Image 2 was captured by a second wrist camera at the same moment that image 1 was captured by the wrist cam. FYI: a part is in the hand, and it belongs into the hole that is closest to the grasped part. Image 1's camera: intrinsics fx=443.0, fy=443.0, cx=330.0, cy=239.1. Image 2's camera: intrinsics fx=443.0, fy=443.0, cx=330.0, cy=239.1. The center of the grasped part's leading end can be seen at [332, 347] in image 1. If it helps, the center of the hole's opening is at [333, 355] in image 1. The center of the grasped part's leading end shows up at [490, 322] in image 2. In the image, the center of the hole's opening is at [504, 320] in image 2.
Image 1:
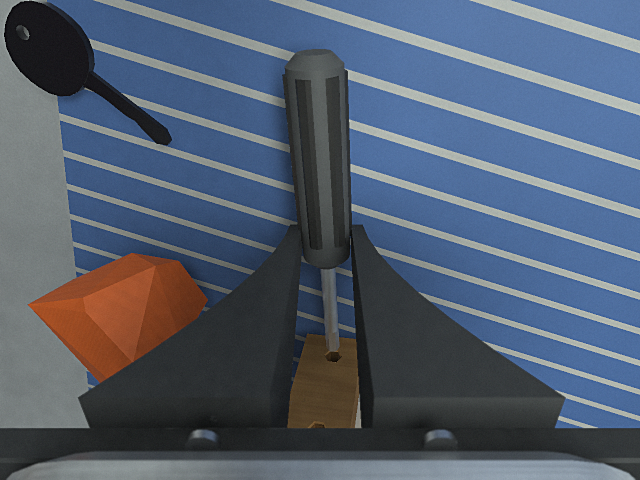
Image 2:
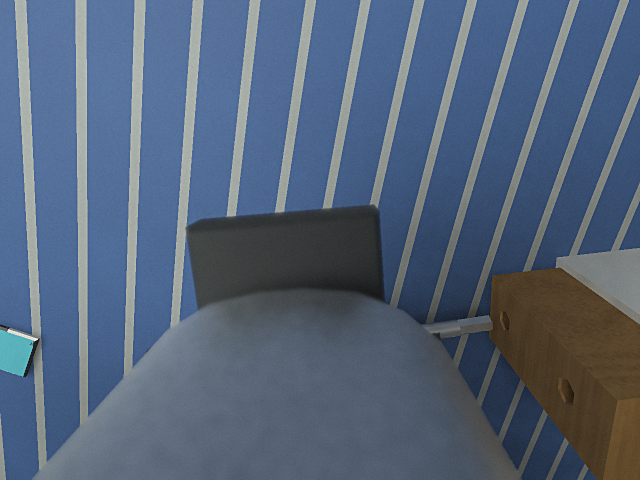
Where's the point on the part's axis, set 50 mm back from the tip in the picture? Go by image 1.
[325, 236]
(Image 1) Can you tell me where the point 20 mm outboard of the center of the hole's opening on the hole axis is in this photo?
[332, 317]
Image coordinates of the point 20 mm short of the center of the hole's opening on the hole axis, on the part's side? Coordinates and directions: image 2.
[440, 328]
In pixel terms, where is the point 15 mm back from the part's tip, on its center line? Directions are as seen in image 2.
[441, 330]
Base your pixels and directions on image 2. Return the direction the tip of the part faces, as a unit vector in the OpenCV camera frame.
[0.99, -0.14, 0.03]
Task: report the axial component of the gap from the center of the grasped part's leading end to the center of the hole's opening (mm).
4.6 mm
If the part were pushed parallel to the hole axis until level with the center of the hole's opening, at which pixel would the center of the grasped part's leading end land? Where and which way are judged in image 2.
[504, 320]
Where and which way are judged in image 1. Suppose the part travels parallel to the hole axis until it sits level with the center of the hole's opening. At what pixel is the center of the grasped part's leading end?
[333, 356]
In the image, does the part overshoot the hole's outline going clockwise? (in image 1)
No.
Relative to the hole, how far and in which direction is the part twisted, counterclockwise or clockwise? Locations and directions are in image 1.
It's twisted 9° counterclockwise.
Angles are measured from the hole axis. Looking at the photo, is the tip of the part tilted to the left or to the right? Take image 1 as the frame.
To the right.
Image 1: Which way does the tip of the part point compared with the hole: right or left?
Right
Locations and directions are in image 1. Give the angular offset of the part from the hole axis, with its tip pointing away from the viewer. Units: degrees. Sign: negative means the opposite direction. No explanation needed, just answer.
-1
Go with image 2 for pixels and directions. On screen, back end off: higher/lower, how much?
Lower, 2°
